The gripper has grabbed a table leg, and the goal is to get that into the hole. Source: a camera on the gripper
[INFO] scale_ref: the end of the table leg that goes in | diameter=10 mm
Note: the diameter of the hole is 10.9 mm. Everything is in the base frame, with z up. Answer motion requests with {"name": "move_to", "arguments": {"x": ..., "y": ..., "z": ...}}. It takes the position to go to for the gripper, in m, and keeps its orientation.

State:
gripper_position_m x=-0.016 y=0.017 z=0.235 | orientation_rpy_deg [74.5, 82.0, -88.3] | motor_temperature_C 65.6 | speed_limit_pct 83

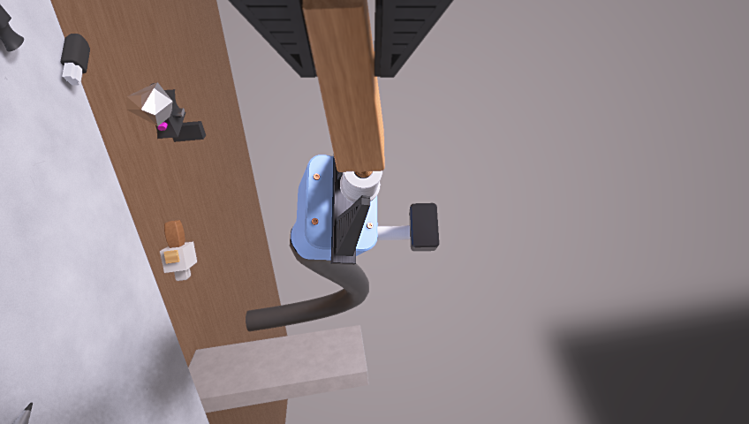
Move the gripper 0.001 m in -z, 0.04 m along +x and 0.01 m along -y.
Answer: {"name": "move_to", "arguments": {"x": 0.024, "y": 0.007, "z": 0.234}}
